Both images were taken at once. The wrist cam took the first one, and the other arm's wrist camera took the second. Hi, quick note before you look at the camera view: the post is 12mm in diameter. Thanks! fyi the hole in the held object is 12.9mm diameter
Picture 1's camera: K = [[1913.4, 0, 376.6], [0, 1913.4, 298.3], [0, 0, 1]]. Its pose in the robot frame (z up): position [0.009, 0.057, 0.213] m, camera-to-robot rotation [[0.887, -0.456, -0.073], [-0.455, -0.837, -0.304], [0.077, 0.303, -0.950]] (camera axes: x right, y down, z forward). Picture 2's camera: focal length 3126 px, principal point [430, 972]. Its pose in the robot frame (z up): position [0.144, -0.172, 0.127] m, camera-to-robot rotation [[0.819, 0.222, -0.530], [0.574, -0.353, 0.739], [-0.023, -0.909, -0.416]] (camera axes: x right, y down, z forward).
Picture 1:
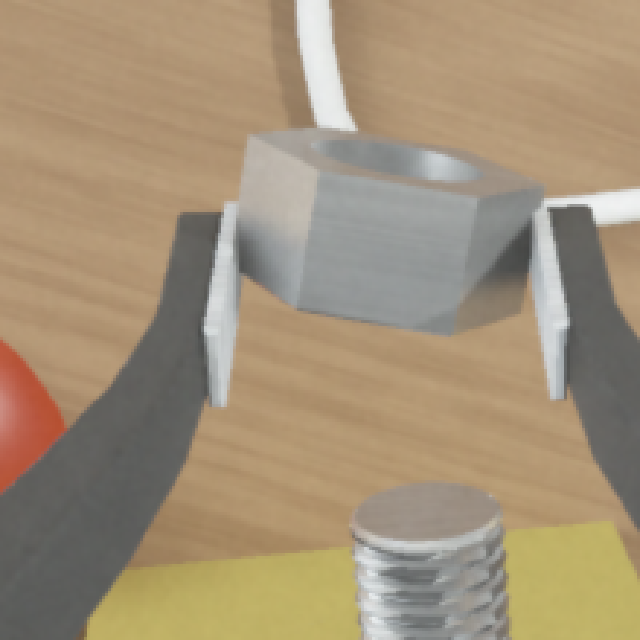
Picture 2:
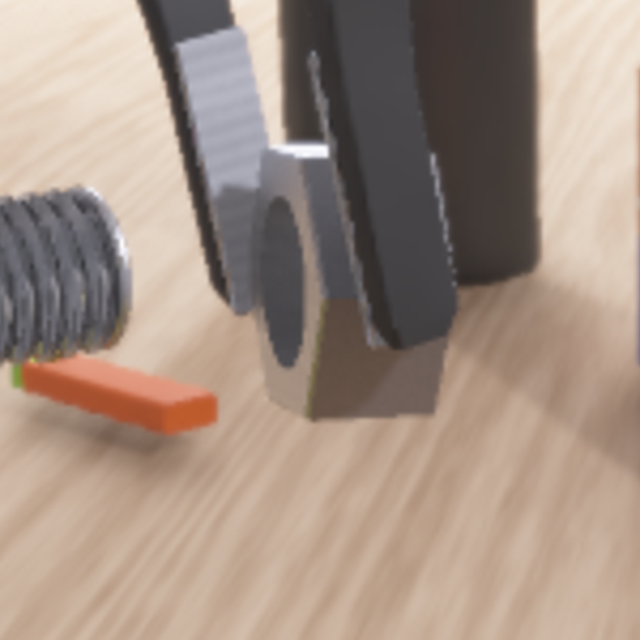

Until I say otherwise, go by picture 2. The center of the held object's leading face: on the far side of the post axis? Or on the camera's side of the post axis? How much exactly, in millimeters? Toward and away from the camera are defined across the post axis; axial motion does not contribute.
3.2 mm to the far side

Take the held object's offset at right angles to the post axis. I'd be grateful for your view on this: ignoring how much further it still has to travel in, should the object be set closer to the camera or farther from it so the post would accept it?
closer
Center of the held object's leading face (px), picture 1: [374, 292]
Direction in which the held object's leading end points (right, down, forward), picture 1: [-0.17, 0.96, 0.24]
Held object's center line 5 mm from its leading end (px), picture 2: [346, 280]
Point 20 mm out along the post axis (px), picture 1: [407, 258]

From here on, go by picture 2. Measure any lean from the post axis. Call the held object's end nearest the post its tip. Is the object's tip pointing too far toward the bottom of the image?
No

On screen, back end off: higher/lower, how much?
Lower, 6°
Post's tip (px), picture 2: [97, 268]

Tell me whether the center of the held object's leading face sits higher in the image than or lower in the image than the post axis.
Lower

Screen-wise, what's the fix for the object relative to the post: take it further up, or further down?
Take it further up on the screen.
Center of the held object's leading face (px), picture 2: [282, 283]
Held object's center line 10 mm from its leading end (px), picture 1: [397, 162]
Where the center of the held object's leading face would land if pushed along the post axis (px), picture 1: [390, 494]

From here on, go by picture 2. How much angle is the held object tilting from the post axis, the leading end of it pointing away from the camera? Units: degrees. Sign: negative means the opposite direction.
13

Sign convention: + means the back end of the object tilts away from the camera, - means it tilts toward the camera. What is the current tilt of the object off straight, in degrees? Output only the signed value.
-13
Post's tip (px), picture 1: [426, 510]
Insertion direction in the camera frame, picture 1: [0.07, 0.95, 0.31]
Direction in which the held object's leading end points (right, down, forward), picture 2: [-0.95, 0.10, -0.29]
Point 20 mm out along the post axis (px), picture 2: [337, 232]
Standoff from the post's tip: 16.5 mm
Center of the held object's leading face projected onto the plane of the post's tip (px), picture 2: [86, 313]
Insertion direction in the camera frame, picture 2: [-0.85, 0.24, -0.47]

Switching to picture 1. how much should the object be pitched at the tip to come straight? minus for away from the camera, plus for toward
-4°

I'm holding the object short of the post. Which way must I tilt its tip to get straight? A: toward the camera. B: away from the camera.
B
